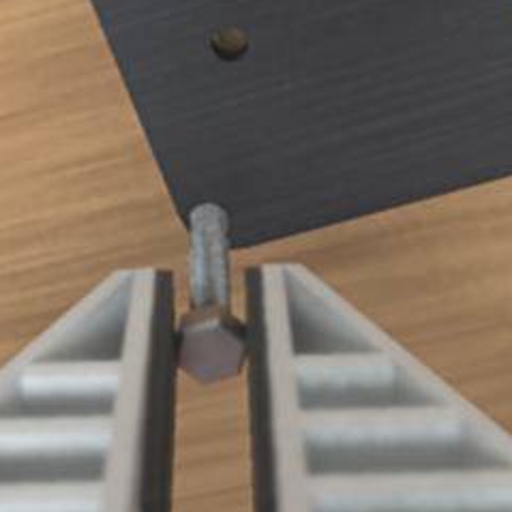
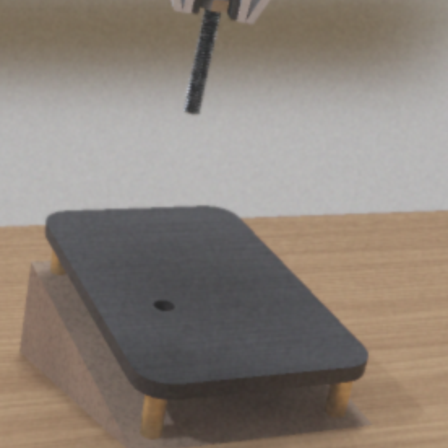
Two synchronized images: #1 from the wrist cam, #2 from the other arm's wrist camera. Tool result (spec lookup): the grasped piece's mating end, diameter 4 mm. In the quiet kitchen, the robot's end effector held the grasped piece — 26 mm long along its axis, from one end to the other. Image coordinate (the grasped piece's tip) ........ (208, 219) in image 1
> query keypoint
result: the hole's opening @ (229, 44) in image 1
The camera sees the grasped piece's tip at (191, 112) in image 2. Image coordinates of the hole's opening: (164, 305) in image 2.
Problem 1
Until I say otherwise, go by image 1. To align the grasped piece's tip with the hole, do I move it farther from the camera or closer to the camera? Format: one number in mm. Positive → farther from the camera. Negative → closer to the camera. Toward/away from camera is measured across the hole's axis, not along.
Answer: 0.0
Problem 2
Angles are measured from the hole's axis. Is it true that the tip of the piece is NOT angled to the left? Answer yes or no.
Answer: no
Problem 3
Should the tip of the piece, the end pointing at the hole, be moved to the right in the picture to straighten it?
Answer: Yes
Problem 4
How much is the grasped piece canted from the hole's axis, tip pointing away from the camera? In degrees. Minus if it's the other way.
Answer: 3
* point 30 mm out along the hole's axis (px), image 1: (218, 142)
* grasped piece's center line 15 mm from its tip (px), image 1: (209, 292)
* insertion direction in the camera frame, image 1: [0.06, -0.38, 0.92]
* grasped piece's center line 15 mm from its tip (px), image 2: (205, 44)
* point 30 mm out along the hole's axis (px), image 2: (180, 188)
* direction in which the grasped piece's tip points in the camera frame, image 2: [-0.18, 0.91, 0.37]
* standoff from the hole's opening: 48.1 mm
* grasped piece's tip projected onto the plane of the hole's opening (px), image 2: (164, 305)
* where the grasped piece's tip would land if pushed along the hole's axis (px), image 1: (229, 44)
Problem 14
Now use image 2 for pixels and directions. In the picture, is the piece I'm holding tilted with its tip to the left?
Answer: Yes
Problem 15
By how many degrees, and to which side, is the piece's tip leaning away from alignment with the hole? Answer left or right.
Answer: 4 degrees, left
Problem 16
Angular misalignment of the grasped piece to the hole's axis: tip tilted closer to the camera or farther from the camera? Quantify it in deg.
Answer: 3° closer
